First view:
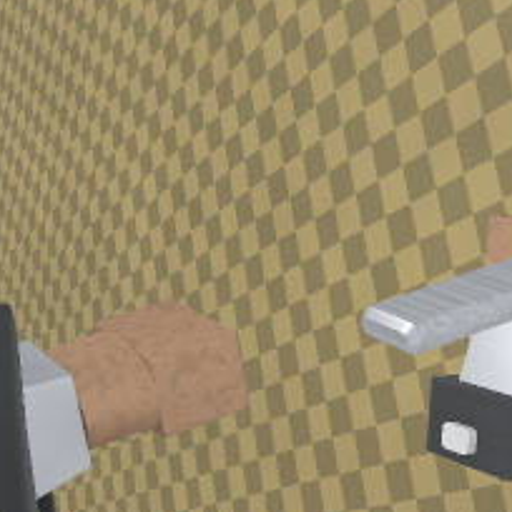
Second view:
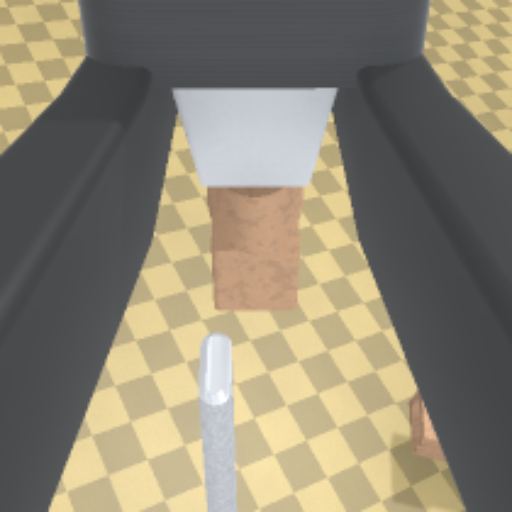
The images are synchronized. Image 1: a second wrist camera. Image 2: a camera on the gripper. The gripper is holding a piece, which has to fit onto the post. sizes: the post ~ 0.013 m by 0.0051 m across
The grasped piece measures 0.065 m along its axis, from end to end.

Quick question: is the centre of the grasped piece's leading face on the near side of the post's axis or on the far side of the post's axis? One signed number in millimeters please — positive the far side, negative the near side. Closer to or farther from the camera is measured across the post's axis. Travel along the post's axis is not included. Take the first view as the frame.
-3.5
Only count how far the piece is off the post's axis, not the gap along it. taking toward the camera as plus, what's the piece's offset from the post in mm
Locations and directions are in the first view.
+3.5 mm
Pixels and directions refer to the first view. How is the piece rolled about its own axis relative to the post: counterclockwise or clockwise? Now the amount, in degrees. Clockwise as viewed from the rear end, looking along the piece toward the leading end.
0°
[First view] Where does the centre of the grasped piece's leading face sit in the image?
(209,350)
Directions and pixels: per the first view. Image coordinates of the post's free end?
(383,333)
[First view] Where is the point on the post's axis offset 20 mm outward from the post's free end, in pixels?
(260,376)
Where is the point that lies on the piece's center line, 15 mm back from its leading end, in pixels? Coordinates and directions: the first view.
(107,384)
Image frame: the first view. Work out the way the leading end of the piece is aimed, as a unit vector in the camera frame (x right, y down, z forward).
[0.93, -0.28, 0.23]
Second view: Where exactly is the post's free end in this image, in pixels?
(215,363)
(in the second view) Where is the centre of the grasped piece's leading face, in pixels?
(255,254)
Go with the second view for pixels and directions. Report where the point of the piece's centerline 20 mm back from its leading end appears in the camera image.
(255,150)
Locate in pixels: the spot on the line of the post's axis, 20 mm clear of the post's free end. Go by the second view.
(210,282)
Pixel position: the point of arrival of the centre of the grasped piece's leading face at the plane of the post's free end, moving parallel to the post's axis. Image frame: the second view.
(256,367)
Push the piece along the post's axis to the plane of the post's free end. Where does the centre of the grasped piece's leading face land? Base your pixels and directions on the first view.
(381,292)
